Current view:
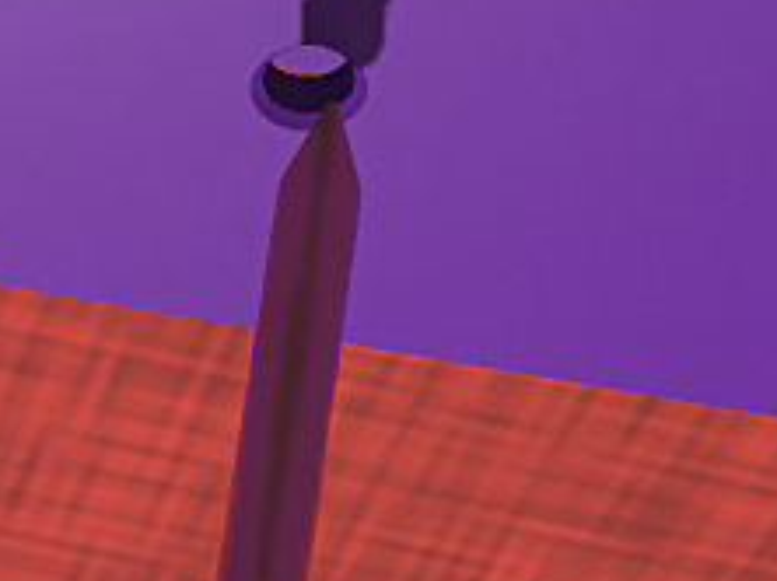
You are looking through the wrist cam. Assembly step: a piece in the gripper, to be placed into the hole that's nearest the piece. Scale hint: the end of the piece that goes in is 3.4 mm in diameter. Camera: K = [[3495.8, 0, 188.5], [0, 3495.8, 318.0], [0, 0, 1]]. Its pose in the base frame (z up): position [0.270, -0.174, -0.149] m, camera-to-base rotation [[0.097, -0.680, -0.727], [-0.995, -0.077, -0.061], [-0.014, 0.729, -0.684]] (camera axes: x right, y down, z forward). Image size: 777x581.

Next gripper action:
Swing the piece's tail end 6.6 degrees to the right, pivoting on its tip. Move the piece 1.0 mm to the left. Then slide it straight in.
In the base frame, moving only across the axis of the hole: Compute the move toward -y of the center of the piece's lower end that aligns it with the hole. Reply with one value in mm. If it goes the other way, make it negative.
-1.0
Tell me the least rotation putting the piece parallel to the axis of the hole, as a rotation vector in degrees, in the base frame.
[7, 1, 0]
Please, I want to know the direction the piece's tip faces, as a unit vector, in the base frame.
[0.01, -0.12, -0.99]
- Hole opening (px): (308, 88)
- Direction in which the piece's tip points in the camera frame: [0.13, -0.72, 0.68]
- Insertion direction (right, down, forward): [0.01, -0.73, 0.68]
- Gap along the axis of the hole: 1.1 mm
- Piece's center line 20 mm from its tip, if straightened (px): (340, 475)
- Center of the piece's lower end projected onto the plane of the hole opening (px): (332, 86)
